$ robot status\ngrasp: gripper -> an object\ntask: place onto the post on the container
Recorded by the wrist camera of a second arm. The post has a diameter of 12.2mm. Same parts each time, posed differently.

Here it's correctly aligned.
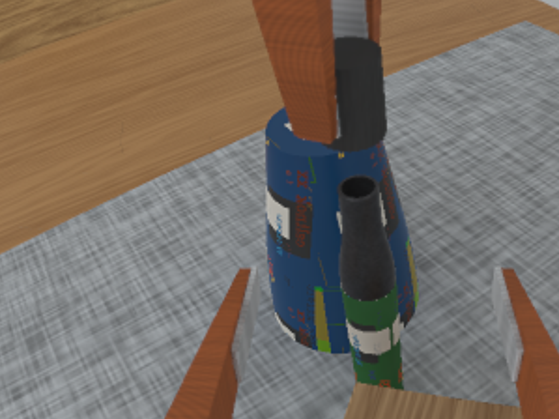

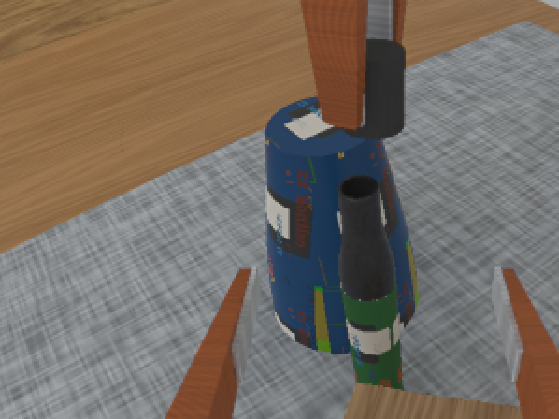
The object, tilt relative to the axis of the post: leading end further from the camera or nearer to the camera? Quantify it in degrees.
nearer, 6°

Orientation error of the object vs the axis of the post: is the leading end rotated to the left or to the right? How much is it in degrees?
left, 4°

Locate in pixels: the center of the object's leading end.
[372, 125]

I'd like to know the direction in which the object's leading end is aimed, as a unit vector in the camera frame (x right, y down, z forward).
[0.02, 0.83, 0.56]

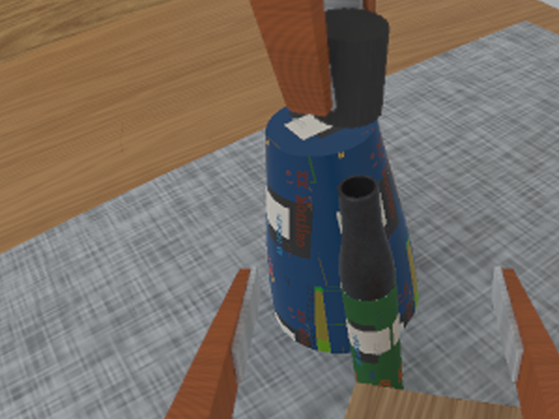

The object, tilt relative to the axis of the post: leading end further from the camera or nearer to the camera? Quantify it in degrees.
further, 2°

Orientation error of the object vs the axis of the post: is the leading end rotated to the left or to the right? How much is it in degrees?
left, 8°

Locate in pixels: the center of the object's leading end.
[345, 107]

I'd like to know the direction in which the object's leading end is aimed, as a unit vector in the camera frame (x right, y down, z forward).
[-0.06, 0.75, 0.66]

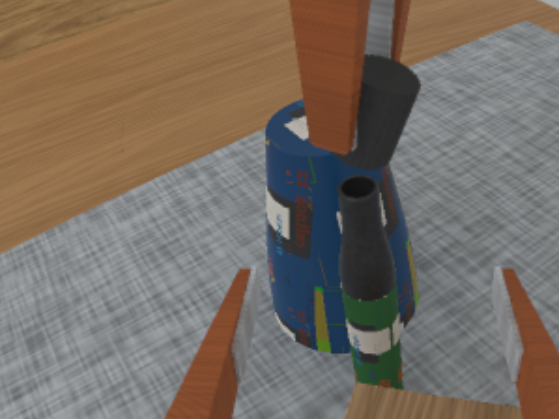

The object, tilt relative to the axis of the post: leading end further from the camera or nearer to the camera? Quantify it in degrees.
further, 3°

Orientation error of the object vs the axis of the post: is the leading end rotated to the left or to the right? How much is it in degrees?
left, 21°

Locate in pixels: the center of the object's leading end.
[358, 147]

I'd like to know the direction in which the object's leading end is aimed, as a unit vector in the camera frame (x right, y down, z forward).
[-0.30, 0.72, 0.62]

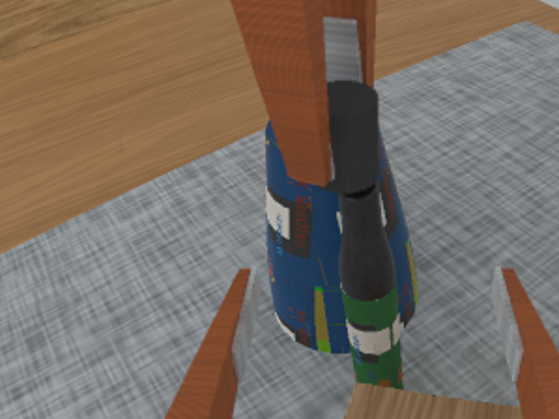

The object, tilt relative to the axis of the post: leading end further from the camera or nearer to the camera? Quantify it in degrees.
0°

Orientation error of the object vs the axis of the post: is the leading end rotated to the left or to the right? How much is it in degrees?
left, 3°

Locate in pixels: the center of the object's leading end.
[345, 172]

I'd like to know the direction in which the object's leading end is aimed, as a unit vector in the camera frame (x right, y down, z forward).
[0.02, 0.77, 0.63]

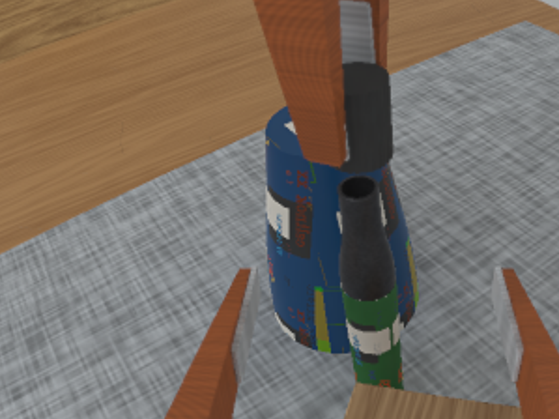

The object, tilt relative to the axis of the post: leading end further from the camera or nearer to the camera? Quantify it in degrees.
nearer, 1°

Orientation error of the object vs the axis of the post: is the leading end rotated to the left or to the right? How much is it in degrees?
left, 1°

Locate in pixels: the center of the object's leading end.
[359, 154]

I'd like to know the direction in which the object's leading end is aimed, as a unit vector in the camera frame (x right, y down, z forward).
[0.06, 0.78, 0.62]

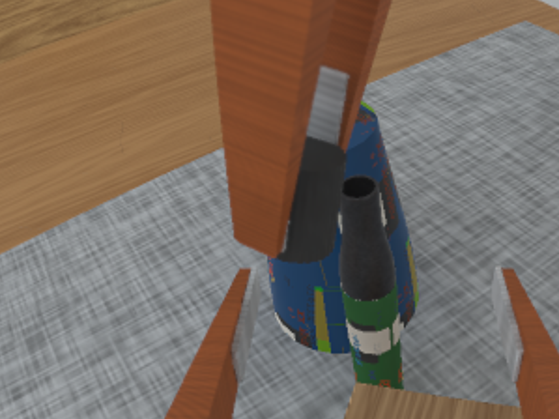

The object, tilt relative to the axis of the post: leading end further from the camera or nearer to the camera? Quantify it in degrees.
nearer, 9°

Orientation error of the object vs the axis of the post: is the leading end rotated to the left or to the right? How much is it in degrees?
left, 14°

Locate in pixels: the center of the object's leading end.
[295, 241]

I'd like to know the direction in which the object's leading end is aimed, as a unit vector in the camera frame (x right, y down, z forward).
[-0.15, 0.86, 0.48]

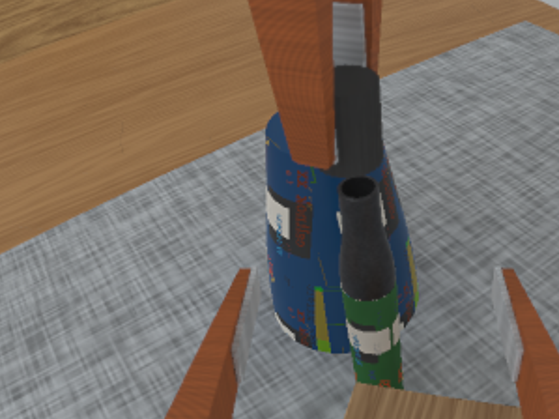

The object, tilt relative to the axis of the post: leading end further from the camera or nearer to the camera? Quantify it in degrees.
nearer, 3°

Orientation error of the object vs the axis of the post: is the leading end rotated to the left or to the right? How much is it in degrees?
left, 1°

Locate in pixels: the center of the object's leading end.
[349, 158]

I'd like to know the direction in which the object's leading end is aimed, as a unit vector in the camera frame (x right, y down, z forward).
[0.06, 0.80, 0.59]
